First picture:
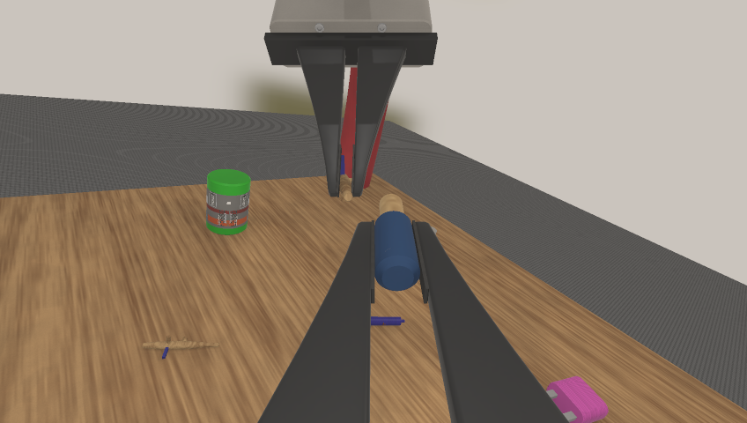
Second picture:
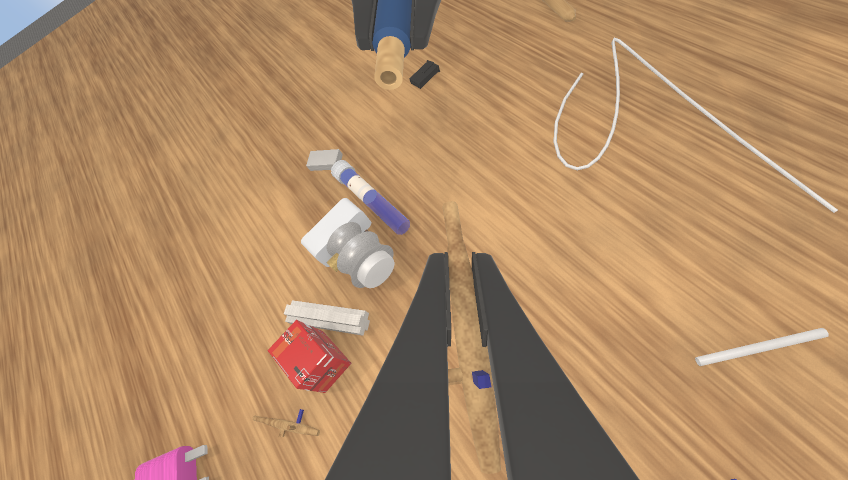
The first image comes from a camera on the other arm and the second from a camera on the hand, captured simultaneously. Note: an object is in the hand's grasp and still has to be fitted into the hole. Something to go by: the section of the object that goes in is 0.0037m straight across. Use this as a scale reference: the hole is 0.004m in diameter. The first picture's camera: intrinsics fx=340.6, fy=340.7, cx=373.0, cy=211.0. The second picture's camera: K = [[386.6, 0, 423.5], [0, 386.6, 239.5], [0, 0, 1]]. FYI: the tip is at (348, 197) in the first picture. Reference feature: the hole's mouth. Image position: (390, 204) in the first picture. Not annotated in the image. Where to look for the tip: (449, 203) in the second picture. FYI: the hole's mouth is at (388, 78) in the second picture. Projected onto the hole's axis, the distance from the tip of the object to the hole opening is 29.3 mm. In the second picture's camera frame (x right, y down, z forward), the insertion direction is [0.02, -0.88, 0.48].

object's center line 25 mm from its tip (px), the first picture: (344, 185)
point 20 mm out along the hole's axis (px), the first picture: (388, 177)
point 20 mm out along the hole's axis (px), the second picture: (382, 138)
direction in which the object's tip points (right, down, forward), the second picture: [-0.13, -0.96, 0.25]
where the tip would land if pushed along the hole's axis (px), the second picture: (448, 115)
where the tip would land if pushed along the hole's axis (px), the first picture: (342, 238)

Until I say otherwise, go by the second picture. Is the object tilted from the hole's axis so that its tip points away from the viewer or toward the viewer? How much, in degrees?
14 degrees toward

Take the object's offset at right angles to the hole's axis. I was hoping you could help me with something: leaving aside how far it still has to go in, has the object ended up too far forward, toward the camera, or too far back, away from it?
back

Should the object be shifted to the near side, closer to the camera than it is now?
Yes

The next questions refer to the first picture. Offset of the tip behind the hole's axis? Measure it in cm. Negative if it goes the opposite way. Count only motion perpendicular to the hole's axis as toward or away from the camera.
1.30

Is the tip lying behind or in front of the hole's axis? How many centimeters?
1.30 cm behind
